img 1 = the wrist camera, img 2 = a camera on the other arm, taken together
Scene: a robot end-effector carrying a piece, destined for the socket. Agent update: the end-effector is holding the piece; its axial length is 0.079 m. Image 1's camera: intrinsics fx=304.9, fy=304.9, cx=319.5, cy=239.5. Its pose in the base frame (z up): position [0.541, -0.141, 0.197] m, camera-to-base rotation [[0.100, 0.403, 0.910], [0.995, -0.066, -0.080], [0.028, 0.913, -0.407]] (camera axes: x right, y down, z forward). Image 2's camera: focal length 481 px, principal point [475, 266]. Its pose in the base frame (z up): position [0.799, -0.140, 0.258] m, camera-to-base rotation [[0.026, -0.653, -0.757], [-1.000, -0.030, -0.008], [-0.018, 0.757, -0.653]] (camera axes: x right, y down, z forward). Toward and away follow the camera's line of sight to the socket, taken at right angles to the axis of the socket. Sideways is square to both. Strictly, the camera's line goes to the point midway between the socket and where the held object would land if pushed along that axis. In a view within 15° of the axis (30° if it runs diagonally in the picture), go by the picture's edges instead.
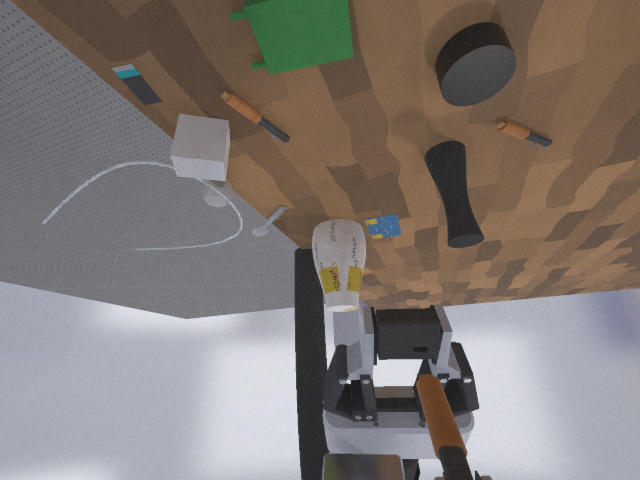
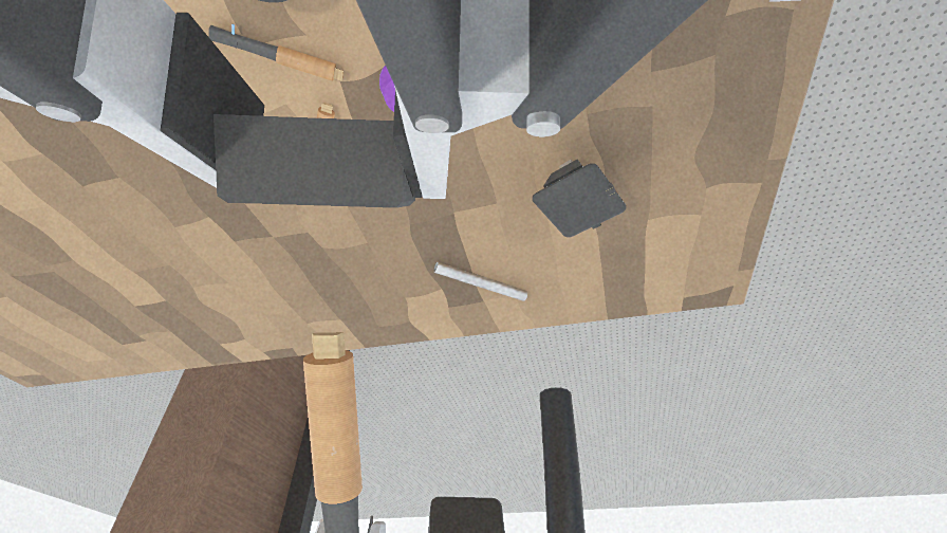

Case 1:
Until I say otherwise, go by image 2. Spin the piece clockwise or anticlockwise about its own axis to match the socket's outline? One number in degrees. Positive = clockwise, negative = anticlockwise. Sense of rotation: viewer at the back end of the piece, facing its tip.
0
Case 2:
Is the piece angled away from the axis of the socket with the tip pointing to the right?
No
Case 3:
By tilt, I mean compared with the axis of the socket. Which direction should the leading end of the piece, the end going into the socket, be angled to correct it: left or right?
right
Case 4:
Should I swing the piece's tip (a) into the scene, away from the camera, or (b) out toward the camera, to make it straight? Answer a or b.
a
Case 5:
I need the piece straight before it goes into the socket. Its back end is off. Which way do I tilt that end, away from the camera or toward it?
Toward the camera.
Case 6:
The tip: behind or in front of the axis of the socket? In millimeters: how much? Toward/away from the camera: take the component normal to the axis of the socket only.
Behind, 5 mm
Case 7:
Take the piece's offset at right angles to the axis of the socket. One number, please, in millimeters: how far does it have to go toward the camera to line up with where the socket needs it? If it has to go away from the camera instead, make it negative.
+5 mm
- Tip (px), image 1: [425, 376]
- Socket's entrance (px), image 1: [420, 349]
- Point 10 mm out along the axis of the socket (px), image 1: [425, 361]
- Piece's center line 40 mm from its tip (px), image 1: [451, 453]
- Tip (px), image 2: [326, 334]
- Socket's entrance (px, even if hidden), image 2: [289, 203]
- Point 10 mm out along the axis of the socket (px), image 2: [290, 252]
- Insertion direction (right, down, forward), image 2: [0.03, -0.99, -0.14]
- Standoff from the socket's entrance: 29 mm
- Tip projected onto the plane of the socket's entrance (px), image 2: [324, 204]
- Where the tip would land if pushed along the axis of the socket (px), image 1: [411, 339]
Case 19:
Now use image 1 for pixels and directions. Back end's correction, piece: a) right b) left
a
